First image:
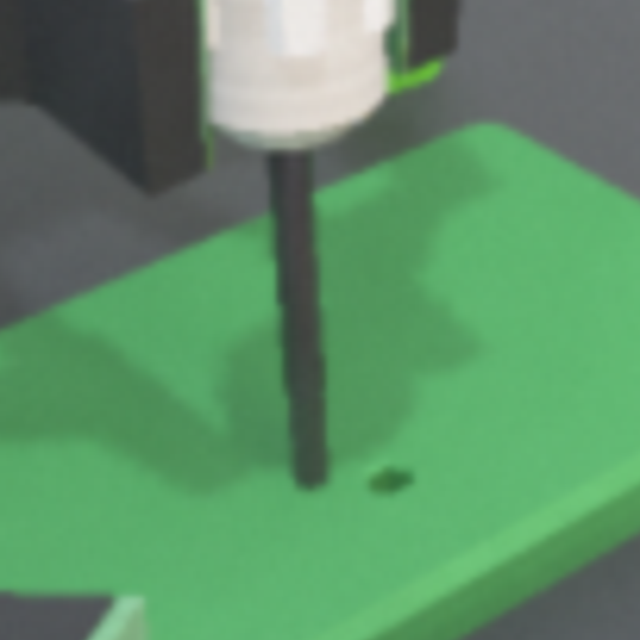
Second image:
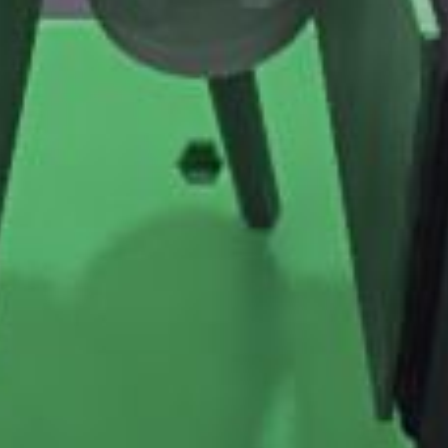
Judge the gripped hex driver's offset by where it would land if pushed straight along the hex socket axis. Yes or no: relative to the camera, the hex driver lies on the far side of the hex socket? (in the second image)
No
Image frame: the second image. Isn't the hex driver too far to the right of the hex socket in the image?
Yes
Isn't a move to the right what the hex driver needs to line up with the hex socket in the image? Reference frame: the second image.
No
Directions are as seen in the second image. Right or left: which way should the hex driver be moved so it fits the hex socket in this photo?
left
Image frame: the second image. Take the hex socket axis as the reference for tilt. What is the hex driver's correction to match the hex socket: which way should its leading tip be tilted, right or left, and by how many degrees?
Left, 5 degrees
